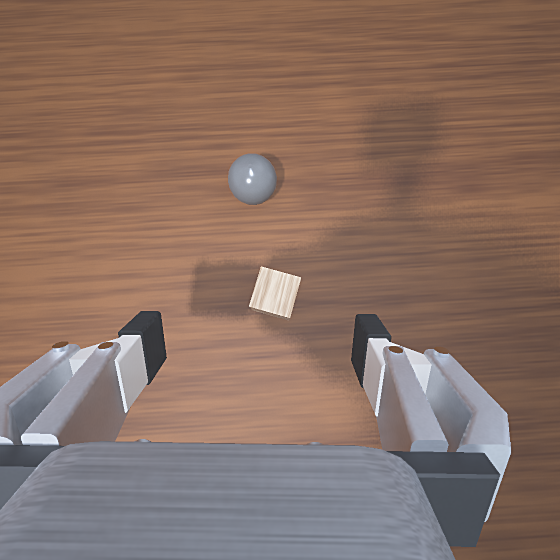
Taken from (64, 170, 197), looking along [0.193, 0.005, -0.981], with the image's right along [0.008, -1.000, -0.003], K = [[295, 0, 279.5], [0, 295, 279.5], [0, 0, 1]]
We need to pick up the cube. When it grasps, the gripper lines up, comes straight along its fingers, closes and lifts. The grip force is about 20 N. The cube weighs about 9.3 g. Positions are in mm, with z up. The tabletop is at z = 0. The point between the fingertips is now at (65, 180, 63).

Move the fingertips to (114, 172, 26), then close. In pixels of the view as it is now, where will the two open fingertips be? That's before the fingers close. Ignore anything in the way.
(207, 252) and (347, 254)

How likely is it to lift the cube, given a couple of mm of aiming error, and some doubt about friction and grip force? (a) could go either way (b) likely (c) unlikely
c

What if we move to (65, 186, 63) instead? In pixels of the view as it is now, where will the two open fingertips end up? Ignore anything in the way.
(150, 335) and (338, 338)

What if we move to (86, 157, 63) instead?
(217, 288) and (400, 290)

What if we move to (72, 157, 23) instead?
(230, 323) and (374, 325)

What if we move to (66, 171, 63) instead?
(184, 332) and (373, 335)

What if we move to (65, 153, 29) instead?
(235, 336) and (386, 338)
